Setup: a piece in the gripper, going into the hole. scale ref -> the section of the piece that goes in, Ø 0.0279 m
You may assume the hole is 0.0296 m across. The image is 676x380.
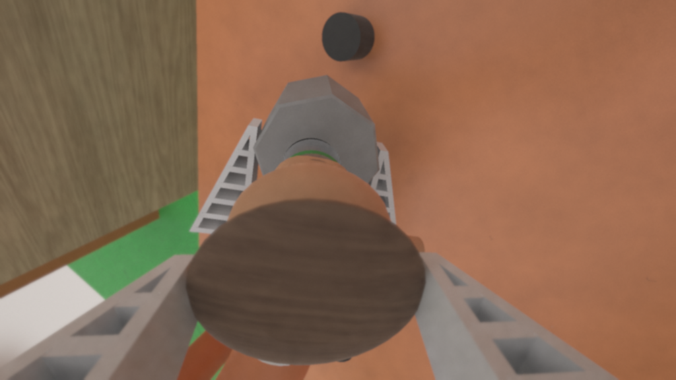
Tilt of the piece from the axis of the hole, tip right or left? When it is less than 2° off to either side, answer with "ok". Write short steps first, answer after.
Tip at (311, 165)
50 mm back along its center line: (311, 231)
If it were straight, that would be at (311, 231)
The difference has a component of 0.0 px left
At about 3.08 px/mm, that's 0.0 / 3.08 = 0.0 mm
Its back end leans asin(0.0 / 50) = 0° that way
Answer: ok

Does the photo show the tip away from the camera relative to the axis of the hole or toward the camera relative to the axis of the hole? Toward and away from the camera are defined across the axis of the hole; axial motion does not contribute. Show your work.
Tip at (311, 165), hole at (311, 164)
Gap along the axis ≈ 13.9 mm
Pushed straight in, it lands at (312, 154)
Its miss has a component of 10.3 px toward the camera
Scale that way ≈ 1.74 px/mm
Offset = 10.3 / 1.74 = 5.9 mm
Answer: toward

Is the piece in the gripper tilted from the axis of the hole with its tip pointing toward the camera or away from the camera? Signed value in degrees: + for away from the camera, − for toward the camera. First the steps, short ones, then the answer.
Tip at (311, 165)
50 mm back along its center line: (311, 231)
If it were straight, that would be at (311, 231)
The difference has a component of 0.1 px away from the camera
At about 2.41 px/mm, that's 0.1 / 2.41 = 0.0 mm
Its back end leans asin(0.0 / 50) = 0° that way
Answer: 0
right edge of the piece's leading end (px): (339, 166)
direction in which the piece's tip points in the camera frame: [-0.07, -0.51, 0.86]
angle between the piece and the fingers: 3°
